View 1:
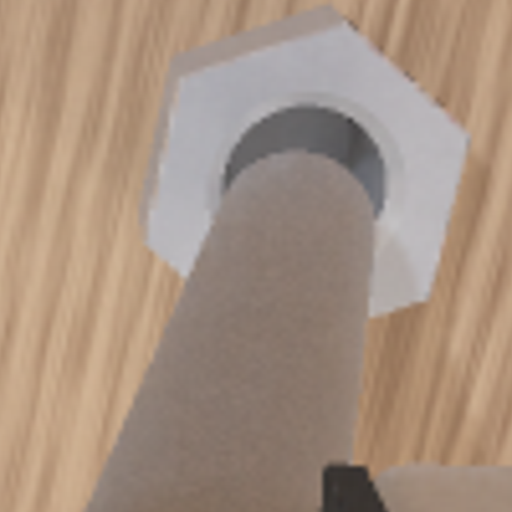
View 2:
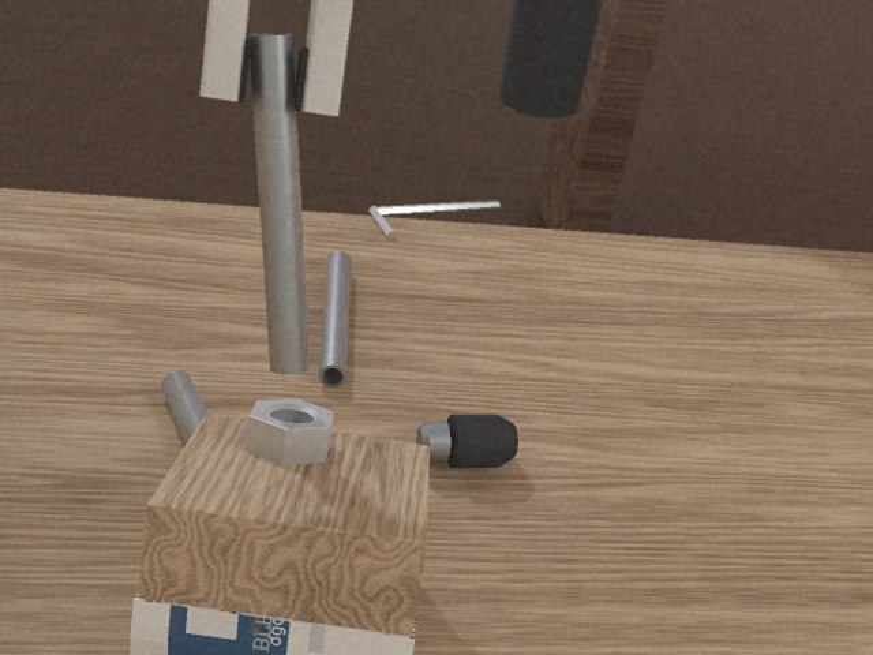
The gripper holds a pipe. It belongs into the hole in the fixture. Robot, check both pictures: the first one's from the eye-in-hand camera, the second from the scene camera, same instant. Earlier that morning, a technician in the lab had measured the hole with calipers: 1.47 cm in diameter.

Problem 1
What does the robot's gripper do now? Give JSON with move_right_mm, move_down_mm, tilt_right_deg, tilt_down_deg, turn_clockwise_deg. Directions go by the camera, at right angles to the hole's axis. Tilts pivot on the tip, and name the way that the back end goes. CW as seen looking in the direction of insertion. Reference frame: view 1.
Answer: {"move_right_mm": 2.7, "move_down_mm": 0.0, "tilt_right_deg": 10, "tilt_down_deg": 0, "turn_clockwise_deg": 0}
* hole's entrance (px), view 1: [306, 190]
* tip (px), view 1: [296, 229]
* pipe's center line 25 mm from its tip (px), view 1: [273, 313]
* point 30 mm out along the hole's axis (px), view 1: [353, 274]
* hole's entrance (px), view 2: [292, 413]
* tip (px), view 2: [290, 368]
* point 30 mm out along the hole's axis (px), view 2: [303, 326]
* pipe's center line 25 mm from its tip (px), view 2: [285, 294]
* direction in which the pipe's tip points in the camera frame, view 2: [0.01, 0.96, 0.29]
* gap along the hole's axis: 16 mm
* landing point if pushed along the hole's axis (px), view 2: [284, 412]
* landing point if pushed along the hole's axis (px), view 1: [276, 189]

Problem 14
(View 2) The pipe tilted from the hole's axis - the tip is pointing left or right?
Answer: right

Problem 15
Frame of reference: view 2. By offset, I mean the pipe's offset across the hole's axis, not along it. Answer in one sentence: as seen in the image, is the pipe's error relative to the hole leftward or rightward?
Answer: Its error is leftward.
